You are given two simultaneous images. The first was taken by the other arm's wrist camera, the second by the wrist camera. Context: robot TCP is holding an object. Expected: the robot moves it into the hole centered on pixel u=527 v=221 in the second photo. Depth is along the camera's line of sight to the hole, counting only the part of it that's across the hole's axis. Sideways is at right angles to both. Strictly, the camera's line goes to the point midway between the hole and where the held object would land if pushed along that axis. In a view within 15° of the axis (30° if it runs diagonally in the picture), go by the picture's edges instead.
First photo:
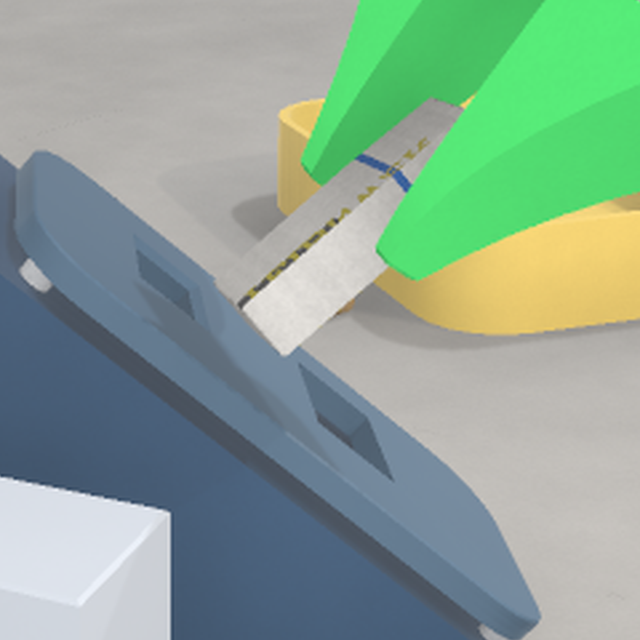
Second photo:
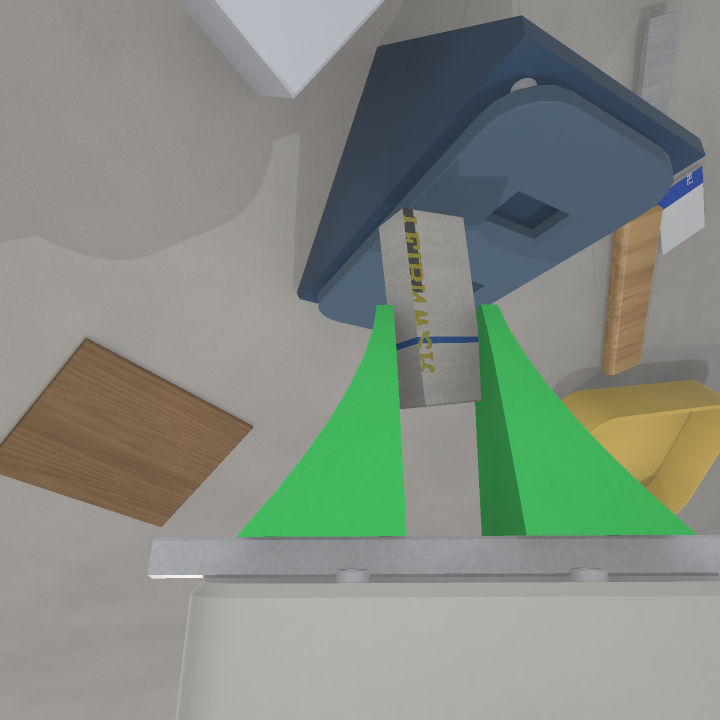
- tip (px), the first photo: x=247, y=319
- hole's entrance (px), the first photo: x=170, y=281
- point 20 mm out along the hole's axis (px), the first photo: x=258, y=186
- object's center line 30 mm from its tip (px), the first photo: x=412, y=175
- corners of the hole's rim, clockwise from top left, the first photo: x=139, y=241, x=193, y=284, x=203, y=324, x=146, y=279
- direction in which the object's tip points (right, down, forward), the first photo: [-0.75, 0.66, 0.07]
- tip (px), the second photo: x=420, y=221
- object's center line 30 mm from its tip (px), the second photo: x=437, y=357
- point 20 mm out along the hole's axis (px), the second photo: x=539, y=291
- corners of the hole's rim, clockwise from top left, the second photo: x=484, y=223, x=518, y=195, x=570, y=219, x=534, y=243
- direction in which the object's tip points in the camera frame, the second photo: [-0.10, -0.99, 0.12]
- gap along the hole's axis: 0.010 m
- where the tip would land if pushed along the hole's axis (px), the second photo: x=418, y=185
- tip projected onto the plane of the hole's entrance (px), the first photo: x=200, y=369
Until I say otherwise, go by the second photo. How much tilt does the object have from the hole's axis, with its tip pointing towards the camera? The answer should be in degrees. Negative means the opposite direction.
15
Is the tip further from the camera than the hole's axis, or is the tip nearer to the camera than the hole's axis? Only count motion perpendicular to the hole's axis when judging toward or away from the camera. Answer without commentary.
nearer
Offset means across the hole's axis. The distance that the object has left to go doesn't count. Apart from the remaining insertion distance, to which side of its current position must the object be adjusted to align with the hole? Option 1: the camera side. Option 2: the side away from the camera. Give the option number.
2
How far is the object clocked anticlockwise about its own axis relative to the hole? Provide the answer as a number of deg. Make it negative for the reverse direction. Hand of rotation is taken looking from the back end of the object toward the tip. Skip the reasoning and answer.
1
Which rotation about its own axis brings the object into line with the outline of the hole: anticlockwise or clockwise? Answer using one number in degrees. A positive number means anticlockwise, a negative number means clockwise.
-1
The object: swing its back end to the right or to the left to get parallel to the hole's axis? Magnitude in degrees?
left, 1°
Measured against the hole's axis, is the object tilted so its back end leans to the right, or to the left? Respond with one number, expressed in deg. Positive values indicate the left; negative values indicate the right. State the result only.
-1
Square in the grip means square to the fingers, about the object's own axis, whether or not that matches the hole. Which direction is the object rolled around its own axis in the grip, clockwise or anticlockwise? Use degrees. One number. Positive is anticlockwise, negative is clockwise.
-28
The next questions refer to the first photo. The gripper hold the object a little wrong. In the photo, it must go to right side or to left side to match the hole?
Left side
